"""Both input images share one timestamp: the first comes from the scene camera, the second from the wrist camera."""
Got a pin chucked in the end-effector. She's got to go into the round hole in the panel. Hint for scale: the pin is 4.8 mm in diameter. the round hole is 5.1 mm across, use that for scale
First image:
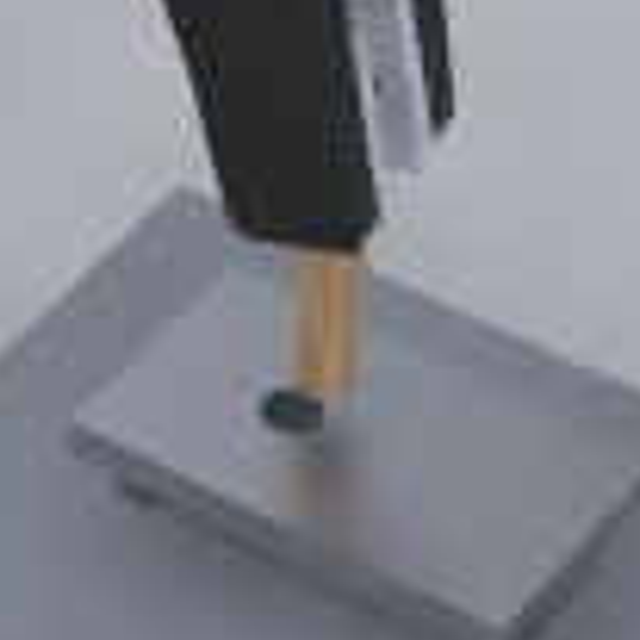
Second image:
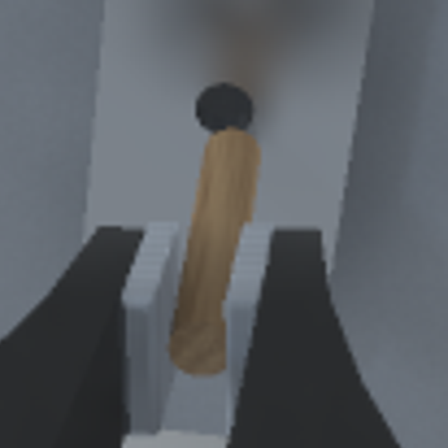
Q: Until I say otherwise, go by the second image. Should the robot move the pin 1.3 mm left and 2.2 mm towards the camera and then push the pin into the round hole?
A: Yes. It's already straight, so go ahead.
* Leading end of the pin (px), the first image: (326, 379)
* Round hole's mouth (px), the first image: (291, 410)
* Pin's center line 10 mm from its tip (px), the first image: (332, 285)
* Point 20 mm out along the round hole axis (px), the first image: (300, 219)
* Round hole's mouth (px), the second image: (224, 110)
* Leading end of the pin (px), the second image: (232, 154)
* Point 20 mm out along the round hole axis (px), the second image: (205, 225)
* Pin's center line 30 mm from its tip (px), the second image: (201, 348)
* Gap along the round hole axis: 3.6 mm
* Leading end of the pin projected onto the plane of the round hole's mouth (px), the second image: (235, 134)
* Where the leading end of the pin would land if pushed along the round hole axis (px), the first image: (324, 412)
